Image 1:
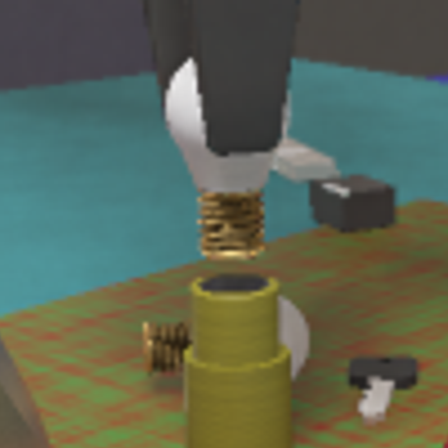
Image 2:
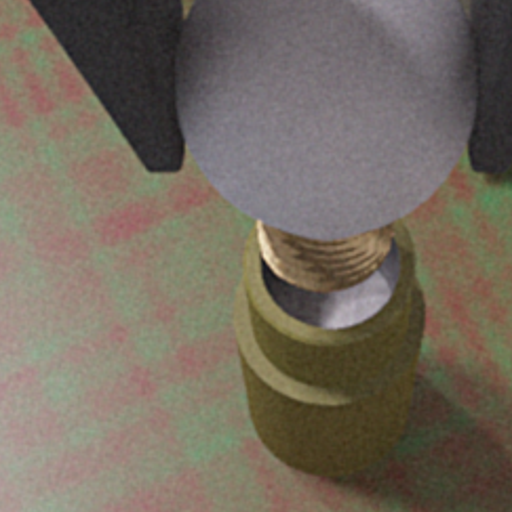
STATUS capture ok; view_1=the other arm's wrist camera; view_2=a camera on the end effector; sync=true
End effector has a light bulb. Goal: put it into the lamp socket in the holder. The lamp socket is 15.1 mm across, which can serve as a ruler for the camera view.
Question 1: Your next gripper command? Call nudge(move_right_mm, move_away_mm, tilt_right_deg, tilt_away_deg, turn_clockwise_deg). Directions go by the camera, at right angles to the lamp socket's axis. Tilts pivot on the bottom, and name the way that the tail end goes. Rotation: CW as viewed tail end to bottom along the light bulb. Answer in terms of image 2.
nudge(0.3, -0.2, 0, 0, 0)
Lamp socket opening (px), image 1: [234, 284]
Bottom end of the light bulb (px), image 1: [232, 251]
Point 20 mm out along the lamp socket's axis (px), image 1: [231, 190]
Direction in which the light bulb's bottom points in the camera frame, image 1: [0.01, 0.96, 0.27]
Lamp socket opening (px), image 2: [329, 262]
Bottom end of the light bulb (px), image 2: [326, 233]
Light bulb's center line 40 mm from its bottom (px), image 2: [326, 13]
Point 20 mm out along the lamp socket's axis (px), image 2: [330, 178]
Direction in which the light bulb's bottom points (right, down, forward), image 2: [0.00, 0.26, 0.96]
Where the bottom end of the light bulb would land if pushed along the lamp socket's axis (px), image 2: [326, 260]
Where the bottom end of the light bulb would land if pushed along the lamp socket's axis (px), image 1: [233, 284]
